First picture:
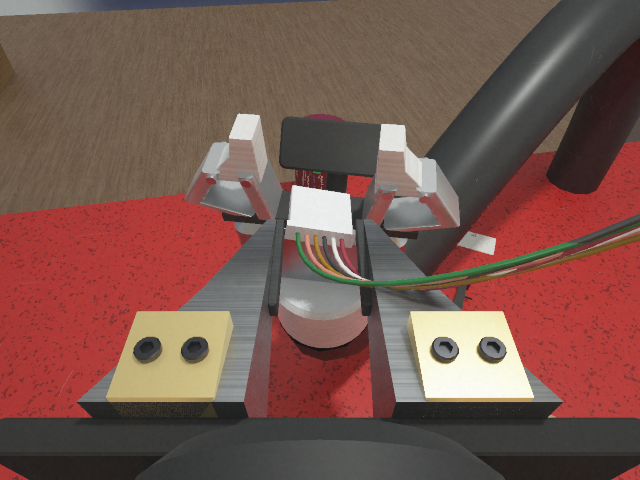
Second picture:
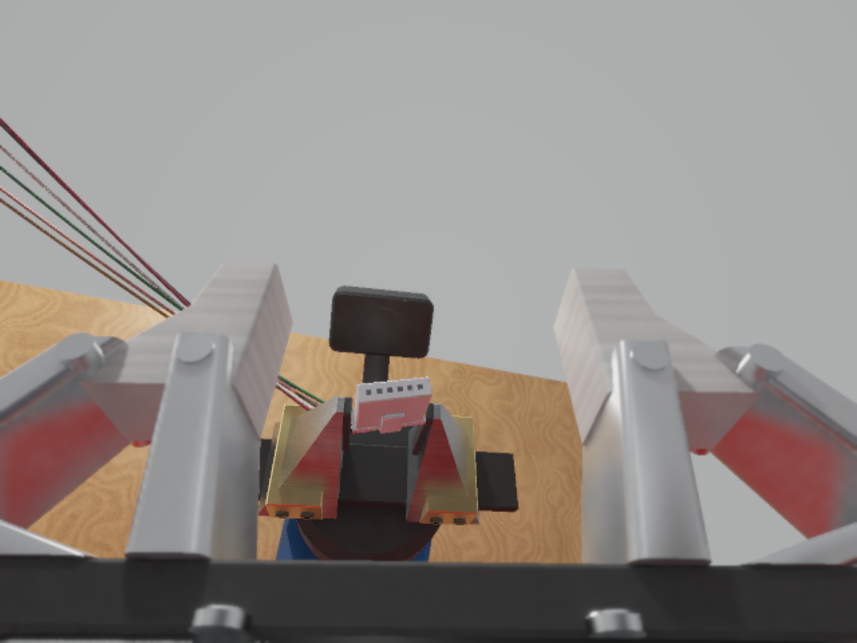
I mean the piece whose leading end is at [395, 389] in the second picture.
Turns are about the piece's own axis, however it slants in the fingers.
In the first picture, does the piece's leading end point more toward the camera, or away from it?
Away
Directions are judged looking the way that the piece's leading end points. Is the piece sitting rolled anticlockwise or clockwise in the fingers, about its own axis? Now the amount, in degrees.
Clockwise, 11 deg
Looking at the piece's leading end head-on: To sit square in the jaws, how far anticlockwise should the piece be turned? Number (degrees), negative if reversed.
-11
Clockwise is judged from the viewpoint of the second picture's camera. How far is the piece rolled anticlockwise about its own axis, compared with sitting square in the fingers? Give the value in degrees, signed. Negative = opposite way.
11
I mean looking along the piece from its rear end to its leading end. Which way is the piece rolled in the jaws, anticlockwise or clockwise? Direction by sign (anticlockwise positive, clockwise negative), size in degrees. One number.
-11
